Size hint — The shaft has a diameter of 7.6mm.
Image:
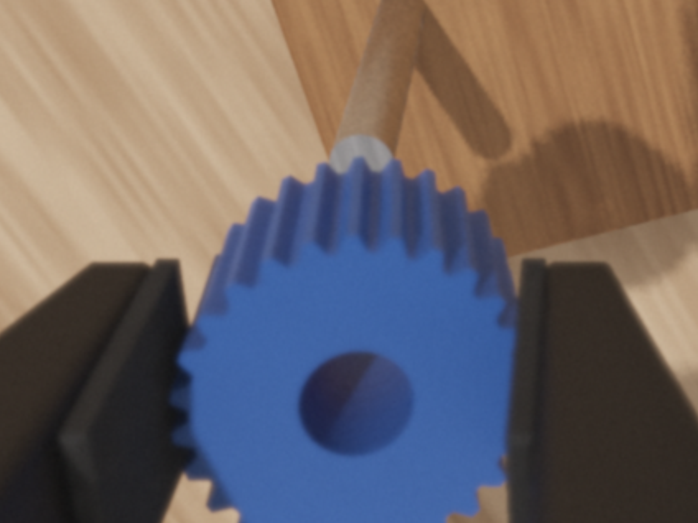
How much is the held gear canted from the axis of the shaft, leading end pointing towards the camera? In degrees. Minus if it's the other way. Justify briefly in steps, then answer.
Leading end at [362, 300]
10 mm back along its center line: [359, 357]
If it were straight, that would be at [346, 372]
The difference has a component of 16.2 px closer to the camera
At about 10.65 px/mm, that's 16.2 / 10.65 = 1.5 mm
Its back end leans asin(1.5 / 10) = 9° that way, so its leading end points farther from the camera
Final answer: -9
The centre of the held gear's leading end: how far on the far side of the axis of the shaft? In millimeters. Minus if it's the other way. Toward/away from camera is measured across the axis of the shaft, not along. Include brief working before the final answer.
Leading end at [362, 300], shaft at [361, 163]
Gap along the axis ≈ 38.7 mm
Pushed straight on, it lands at [402, 111]
Its miss has a component of 59.3 px closer to the camera
Scale that way ≈ 7.59 px/mm
Offset = 59.3 / 7.59 = 7.8 mm
Final answer: -7.8
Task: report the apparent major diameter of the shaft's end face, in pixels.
64 px
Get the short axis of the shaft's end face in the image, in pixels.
56 px
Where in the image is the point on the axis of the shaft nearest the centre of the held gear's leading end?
[307, 366]
